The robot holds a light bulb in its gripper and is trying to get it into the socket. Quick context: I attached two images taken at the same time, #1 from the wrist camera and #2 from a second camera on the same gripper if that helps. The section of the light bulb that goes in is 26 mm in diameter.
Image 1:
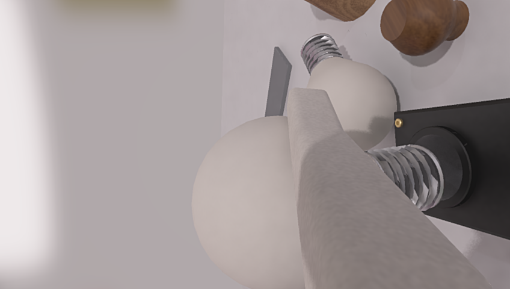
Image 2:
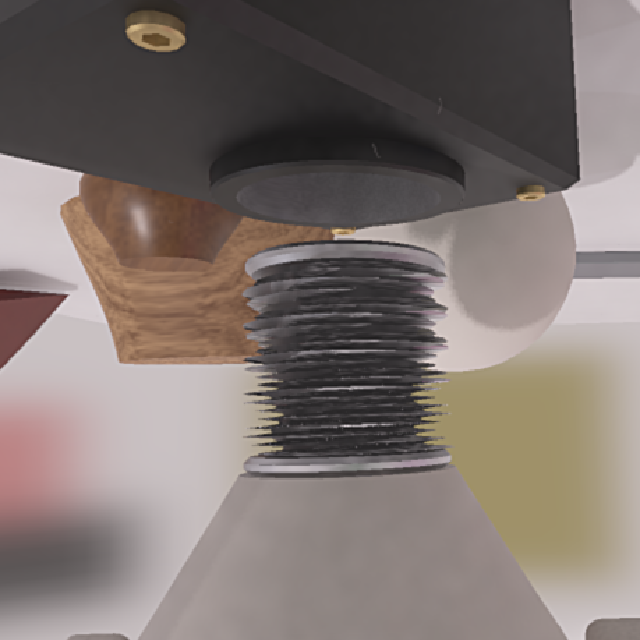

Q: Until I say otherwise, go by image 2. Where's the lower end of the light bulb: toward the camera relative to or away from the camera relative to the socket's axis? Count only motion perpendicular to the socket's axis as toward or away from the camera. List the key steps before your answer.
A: Image 2: leading end at (347,261), socket at (340,201)
Image 1: leading end at (419,176), socket at (433,167)
Let g be the gap along the axis, d the offset away from image 2's camera, and s the offset to the right in image 2
s ≈ 0.7 mm
In image 2 it looks 7.6 mm out along the axis: 0.97 g + 0.25 d = 7.6
In image 1 it looks 2.8 mm across the axis (down is positive): -0.79 d + 0.61 s = 2.8
Solving: g = 8.6 mm, d = -3.0 mm
Answer: toward
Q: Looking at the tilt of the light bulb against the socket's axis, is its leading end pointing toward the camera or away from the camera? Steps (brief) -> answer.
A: If it were straight, the light bulb would be seen about 80° from end-on
It's seen about 78° from end-on
Its rear end leans 80 - 78 = 2° toward the camera, so its leading end points away from the camera
Answer: away
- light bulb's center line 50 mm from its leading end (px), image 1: (303,196)
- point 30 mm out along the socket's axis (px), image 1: (368,175)
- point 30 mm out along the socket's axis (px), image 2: (344,430)
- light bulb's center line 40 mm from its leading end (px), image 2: (350,589)
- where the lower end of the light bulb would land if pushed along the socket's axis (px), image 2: (346,195)
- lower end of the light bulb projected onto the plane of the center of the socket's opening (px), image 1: (437,174)
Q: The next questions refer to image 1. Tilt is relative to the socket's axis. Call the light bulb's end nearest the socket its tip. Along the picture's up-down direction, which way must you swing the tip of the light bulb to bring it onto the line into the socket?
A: Downward
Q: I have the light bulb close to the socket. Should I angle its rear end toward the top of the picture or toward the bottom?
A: Top
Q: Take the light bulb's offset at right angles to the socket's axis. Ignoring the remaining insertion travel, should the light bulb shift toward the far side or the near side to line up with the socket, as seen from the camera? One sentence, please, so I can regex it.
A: It should shift toward the far side.
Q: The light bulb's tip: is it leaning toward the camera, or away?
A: away
